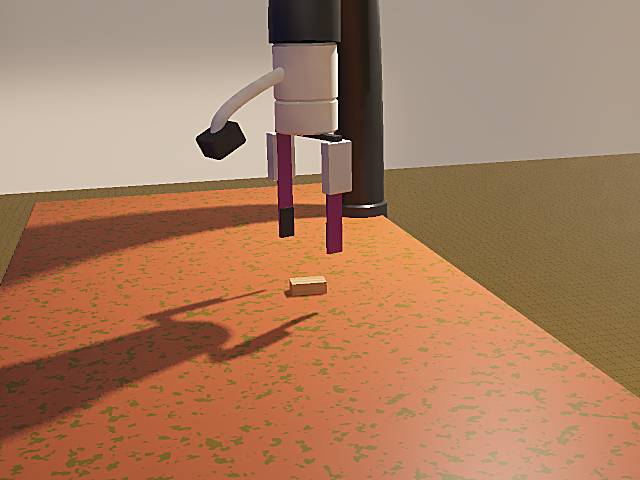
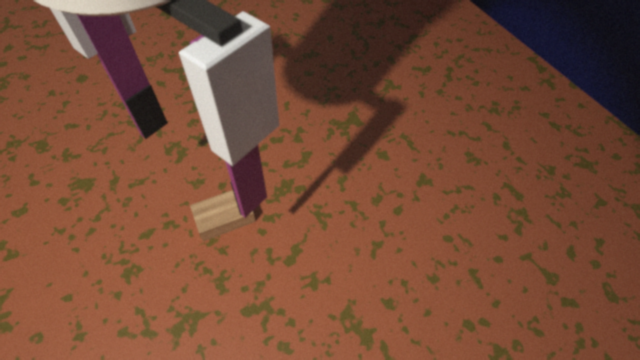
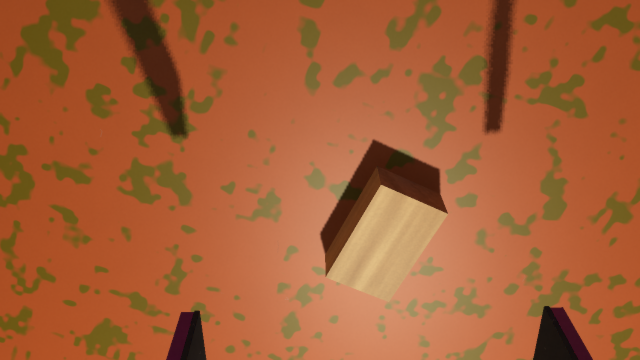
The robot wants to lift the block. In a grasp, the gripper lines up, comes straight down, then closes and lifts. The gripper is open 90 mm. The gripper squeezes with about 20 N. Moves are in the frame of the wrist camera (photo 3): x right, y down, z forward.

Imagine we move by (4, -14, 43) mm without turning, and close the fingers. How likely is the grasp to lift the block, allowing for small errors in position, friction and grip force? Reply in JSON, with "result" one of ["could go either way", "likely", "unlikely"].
{"result": "could go either way"}

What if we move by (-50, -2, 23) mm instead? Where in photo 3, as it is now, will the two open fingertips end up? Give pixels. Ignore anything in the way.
(57, 310) and (348, 306)

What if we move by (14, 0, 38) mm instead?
(268, 307) and (537, 303)

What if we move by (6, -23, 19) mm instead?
(235, 245) and (533, 242)

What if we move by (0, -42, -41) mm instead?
(162, 184) and (615, 178)

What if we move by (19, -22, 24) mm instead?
(279, 245) and (568, 241)

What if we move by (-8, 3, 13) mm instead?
(186, 335) and (494, 331)

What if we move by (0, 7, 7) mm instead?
(208, 356) and (528, 352)
